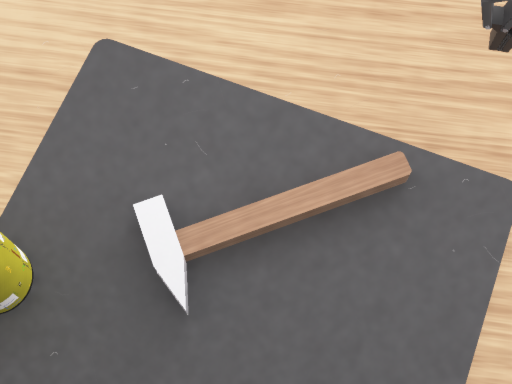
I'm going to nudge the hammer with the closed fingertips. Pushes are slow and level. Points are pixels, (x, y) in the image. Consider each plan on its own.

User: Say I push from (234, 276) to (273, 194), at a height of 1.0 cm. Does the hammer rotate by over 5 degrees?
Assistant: Yes.

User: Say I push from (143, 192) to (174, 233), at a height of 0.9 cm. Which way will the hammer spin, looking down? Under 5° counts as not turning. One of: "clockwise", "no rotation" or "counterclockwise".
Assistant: no rotation

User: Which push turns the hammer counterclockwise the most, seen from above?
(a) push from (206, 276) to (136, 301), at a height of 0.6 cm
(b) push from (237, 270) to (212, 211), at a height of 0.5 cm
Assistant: (b)
